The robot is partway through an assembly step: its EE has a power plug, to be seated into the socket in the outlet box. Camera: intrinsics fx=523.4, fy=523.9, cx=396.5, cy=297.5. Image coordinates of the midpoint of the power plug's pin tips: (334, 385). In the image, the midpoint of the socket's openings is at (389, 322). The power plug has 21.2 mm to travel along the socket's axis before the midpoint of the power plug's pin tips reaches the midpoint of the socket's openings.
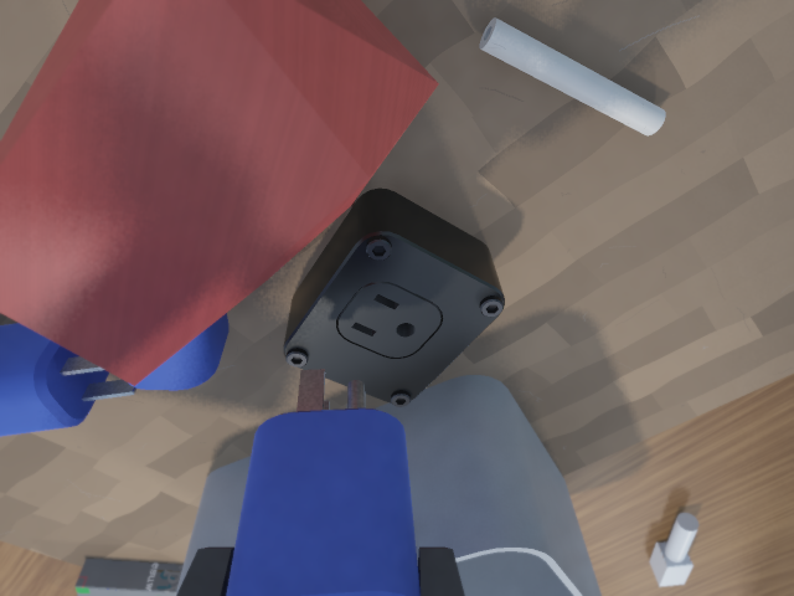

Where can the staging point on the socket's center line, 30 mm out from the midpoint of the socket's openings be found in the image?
(393, 401)

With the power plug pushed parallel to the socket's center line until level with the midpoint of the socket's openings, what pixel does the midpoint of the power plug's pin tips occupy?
(338, 332)

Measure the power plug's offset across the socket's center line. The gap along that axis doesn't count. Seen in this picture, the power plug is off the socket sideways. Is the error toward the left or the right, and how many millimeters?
Toward the left, 15.5 mm

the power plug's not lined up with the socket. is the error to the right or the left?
to the left

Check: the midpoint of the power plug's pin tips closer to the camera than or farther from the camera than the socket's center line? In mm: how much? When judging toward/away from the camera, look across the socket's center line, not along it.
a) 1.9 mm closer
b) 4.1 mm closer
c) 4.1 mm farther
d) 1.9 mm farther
c

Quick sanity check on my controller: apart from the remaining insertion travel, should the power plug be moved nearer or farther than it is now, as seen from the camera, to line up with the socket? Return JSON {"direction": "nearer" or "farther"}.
{"direction": "nearer"}

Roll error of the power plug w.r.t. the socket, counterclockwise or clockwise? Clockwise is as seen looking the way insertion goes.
counterclockwise

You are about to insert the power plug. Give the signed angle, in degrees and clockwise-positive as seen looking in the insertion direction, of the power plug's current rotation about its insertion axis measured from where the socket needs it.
-33.4°
